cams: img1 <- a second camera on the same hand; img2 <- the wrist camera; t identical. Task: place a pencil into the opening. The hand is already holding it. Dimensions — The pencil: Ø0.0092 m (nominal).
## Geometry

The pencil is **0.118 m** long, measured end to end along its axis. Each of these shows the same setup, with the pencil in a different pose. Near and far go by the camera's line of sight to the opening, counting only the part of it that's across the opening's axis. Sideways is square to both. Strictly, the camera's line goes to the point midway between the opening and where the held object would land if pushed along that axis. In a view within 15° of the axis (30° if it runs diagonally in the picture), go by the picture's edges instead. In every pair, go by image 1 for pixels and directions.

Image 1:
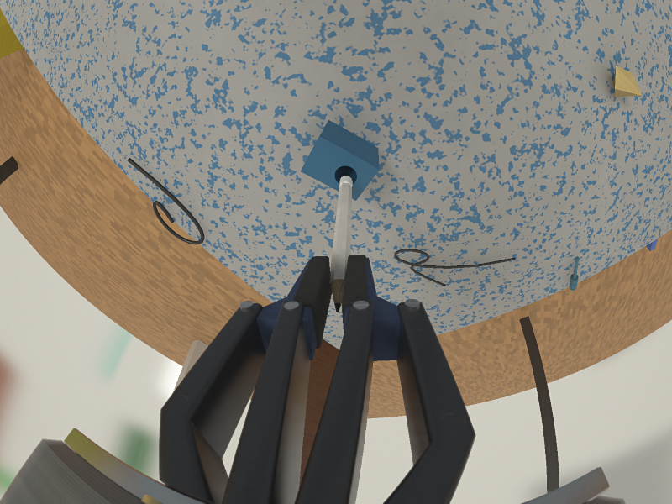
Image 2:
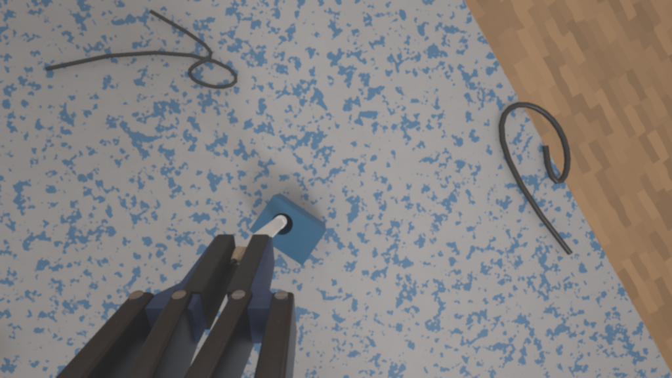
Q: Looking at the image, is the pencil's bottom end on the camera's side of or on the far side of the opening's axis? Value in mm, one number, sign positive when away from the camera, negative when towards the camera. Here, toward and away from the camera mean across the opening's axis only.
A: 2.5

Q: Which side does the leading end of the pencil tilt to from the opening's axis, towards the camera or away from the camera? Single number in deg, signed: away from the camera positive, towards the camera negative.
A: 3
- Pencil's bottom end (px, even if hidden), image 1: [346, 180]
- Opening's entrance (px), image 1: [345, 176]
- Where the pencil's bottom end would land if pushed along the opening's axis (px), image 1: [346, 179]
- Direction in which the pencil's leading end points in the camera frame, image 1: [0.06, -0.66, 0.75]

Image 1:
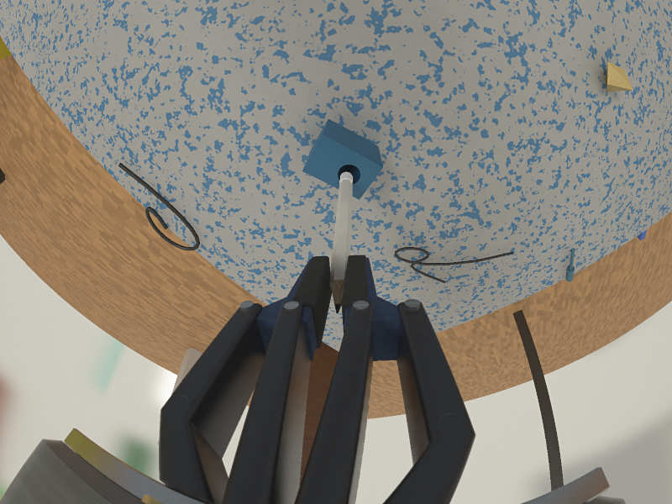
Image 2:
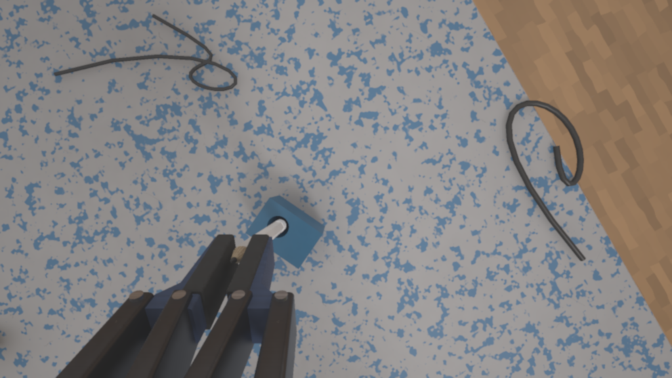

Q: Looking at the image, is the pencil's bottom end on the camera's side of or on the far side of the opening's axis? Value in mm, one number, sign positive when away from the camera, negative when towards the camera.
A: 1.5

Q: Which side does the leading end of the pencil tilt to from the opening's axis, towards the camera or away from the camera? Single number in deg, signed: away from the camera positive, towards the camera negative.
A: 0
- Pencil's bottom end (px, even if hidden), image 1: [346, 176]
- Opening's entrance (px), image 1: [349, 174]
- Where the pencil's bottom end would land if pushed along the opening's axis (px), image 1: [346, 176]
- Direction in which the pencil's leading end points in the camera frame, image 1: [0.06, -0.69, 0.72]

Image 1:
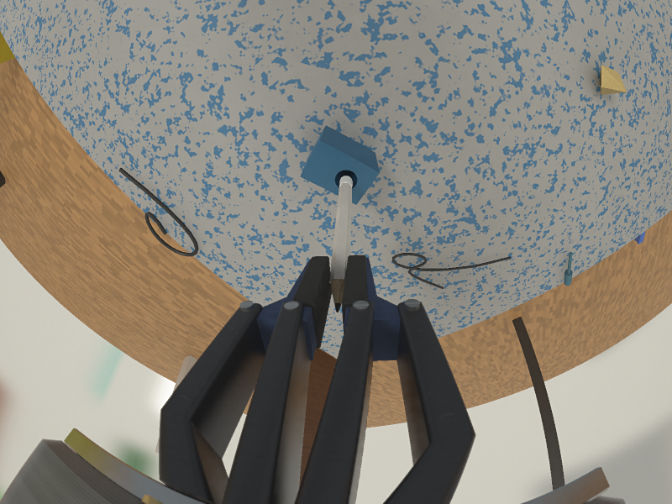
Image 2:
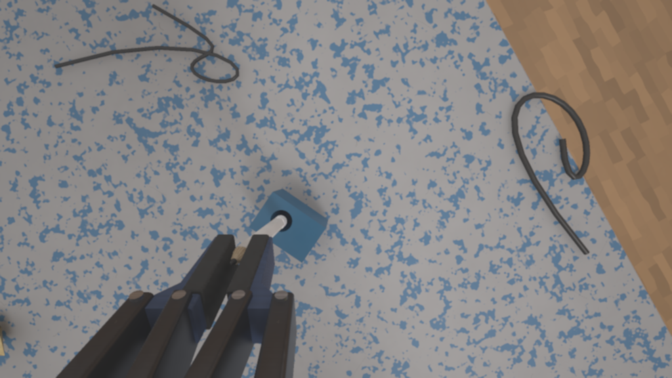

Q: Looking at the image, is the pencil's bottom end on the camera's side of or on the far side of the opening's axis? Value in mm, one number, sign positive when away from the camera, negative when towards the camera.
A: 0.0

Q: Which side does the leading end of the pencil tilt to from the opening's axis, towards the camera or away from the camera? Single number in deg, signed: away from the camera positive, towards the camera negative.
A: 0
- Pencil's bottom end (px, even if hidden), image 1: [346, 180]
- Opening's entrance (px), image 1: [346, 180]
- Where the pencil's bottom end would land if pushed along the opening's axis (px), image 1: [346, 180]
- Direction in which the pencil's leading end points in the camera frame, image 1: [0.06, -0.66, 0.75]

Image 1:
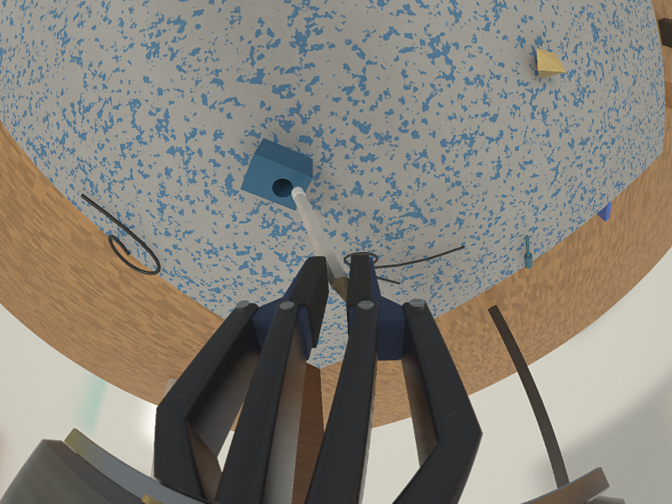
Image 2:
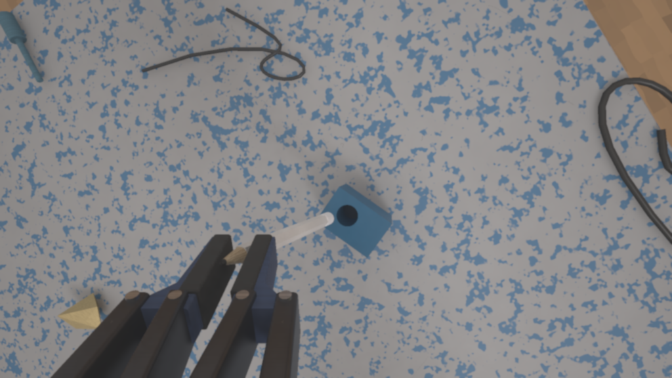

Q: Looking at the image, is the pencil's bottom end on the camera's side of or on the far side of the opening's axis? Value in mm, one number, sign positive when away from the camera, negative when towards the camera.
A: -4.3

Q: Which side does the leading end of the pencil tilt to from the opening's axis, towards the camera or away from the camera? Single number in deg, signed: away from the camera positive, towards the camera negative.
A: 6
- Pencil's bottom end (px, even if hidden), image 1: [297, 192]
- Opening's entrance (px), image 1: [282, 188]
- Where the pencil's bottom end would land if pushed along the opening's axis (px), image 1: [297, 185]
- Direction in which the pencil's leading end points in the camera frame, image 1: [-0.30, -0.58, 0.76]

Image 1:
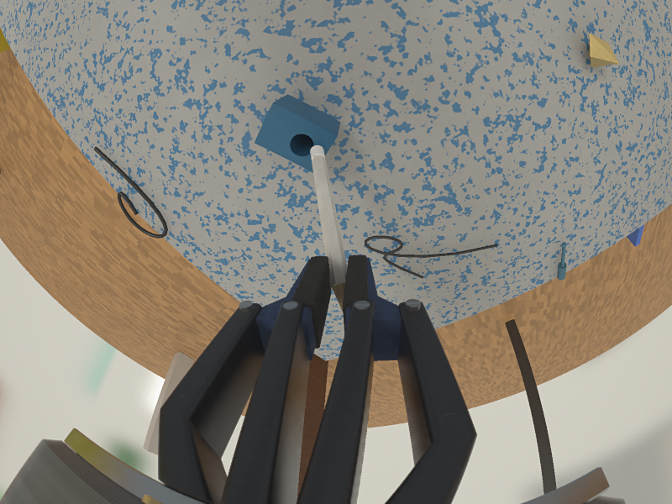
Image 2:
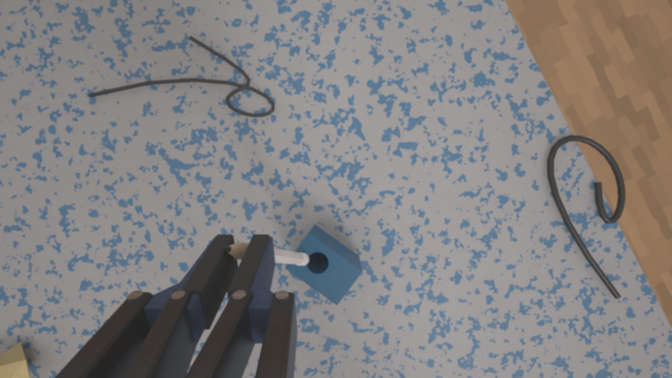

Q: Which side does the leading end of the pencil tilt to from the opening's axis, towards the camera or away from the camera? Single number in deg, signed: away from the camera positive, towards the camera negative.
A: -10
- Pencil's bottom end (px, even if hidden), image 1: [316, 149]
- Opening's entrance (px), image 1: [301, 145]
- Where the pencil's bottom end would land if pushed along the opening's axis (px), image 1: [317, 148]
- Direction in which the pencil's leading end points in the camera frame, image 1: [-0.15, -0.84, 0.52]
